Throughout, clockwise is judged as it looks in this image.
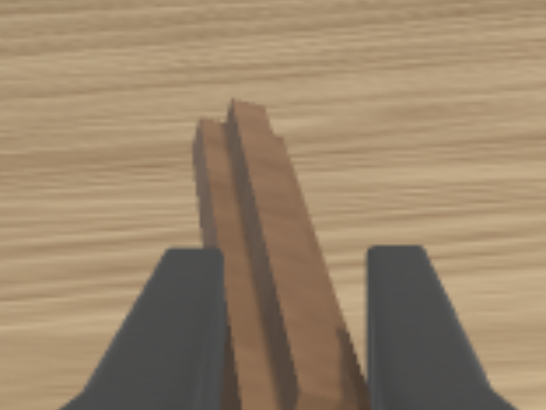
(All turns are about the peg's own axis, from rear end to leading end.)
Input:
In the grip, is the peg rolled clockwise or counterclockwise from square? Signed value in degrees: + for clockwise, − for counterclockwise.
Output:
16
